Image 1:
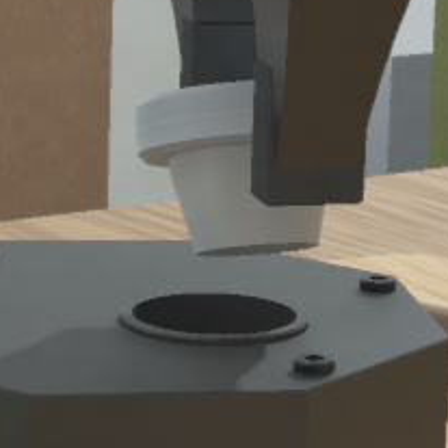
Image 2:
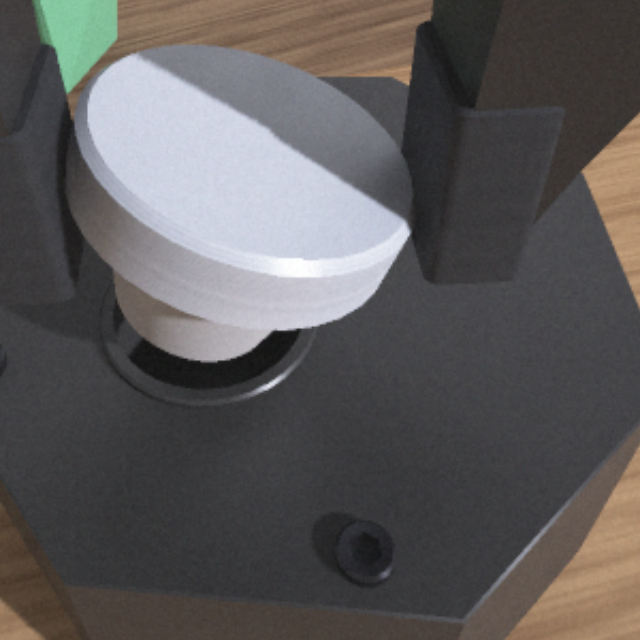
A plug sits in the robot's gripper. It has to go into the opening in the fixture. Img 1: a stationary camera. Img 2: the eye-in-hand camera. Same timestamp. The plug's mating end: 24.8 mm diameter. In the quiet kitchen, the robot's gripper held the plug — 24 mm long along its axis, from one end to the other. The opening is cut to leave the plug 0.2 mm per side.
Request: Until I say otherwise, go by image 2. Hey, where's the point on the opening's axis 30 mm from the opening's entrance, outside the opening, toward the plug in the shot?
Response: [188, 123]
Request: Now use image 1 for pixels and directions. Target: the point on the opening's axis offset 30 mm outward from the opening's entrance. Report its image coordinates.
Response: [220, 120]
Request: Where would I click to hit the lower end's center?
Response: [257, 249]
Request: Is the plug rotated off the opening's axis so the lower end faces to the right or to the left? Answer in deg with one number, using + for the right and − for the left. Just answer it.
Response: 6.1
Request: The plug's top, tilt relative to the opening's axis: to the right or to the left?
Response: left
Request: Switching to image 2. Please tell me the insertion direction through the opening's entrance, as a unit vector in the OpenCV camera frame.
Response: [0.06, 0.77, 0.64]
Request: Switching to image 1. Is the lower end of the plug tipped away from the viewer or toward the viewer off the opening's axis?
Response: toward
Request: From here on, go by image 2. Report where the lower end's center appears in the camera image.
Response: [195, 293]
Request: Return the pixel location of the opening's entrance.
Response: [208, 306]
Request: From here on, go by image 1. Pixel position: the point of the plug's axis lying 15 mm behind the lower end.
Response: [250, 152]
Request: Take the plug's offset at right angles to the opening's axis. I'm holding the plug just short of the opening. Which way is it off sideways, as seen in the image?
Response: Right.
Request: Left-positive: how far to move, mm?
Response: 6.3 mm
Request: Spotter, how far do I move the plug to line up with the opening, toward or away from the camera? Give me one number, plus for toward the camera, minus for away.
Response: +0.9 mm
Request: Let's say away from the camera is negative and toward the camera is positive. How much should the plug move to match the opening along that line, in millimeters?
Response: +0.9 mm
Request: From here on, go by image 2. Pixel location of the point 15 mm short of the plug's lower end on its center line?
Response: [230, 200]
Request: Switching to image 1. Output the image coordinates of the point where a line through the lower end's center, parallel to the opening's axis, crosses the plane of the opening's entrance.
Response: [255, 312]
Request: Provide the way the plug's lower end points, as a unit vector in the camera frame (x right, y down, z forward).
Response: [0.08, 0.99, -0.13]
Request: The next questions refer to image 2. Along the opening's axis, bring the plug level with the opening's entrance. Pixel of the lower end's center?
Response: [201, 345]
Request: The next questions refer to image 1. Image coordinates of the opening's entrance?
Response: [214, 313]
